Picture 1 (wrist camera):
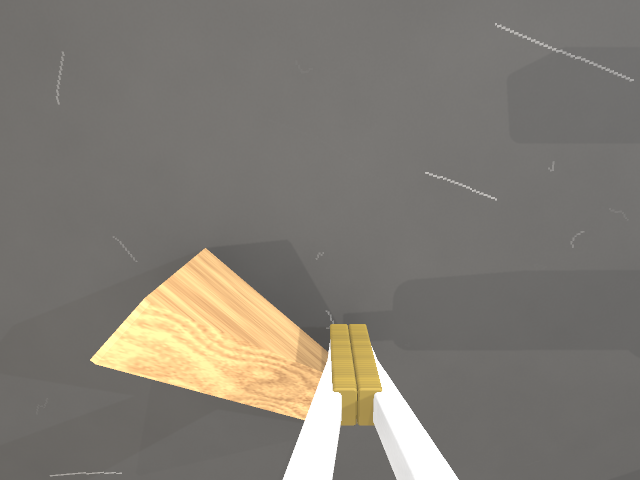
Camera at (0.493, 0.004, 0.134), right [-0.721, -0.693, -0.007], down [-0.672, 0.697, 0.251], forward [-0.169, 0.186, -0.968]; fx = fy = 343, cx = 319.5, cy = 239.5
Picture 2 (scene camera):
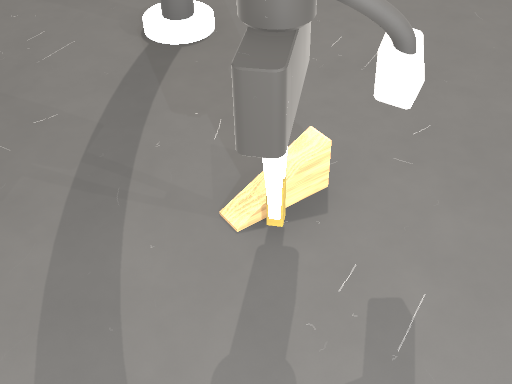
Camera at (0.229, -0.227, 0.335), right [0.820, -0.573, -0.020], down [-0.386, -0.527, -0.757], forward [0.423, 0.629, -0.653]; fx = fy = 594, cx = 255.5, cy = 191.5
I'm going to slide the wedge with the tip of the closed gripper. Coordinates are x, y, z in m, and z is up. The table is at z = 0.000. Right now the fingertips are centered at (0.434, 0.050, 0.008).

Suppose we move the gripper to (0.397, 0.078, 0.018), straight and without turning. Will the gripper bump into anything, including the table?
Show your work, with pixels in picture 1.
Path of the gripper's tip: (347, 338) to (364, 450)
Height above the table: 0.008 m to 0.018 m
After 0.007 m, a finger hits the wedge at (331, 376).
Answer: Yes.

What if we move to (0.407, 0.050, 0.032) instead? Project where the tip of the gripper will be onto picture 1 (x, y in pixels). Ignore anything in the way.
(406, 420)
